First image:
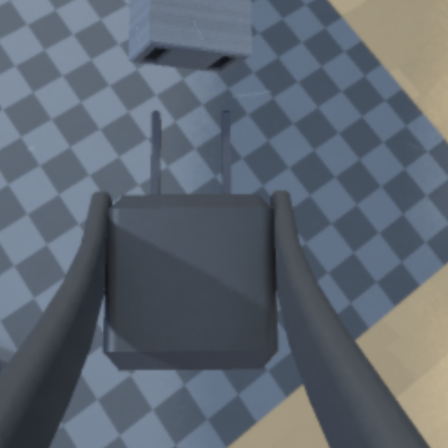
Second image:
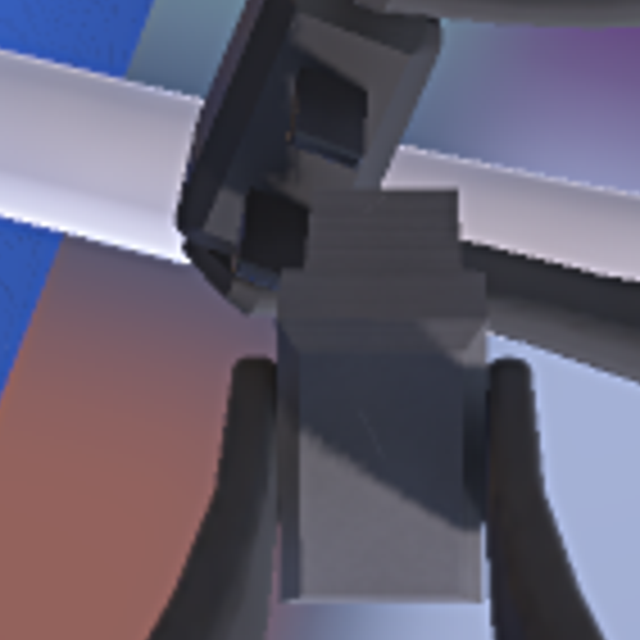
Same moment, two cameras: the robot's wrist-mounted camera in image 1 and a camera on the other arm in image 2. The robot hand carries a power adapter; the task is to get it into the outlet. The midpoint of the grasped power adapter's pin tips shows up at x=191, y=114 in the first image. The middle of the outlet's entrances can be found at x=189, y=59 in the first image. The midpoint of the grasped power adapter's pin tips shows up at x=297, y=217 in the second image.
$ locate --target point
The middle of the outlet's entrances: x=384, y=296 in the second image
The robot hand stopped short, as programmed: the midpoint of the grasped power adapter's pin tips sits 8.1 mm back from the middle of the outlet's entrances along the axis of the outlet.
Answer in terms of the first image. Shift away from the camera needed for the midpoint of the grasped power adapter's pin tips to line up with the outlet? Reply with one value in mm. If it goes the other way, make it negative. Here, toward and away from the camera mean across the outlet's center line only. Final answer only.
-8.0
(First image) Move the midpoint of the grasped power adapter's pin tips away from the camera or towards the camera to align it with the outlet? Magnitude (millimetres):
8.0 mm towards
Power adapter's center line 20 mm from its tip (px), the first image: x=191, y=225
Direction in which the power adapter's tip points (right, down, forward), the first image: [-0.01, -0.93, 0.37]
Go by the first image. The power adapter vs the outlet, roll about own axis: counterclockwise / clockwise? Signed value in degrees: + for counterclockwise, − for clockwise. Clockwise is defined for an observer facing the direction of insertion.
22
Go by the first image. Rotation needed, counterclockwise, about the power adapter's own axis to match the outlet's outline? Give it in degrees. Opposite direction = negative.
-22
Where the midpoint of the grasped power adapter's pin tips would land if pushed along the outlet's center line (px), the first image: x=191, y=72
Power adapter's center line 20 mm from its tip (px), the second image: x=307, y=125
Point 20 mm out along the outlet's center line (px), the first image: x=189, y=170
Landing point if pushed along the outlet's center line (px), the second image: x=293, y=260
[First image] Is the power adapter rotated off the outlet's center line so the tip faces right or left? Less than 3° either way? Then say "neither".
neither
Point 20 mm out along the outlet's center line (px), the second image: x=386, y=193
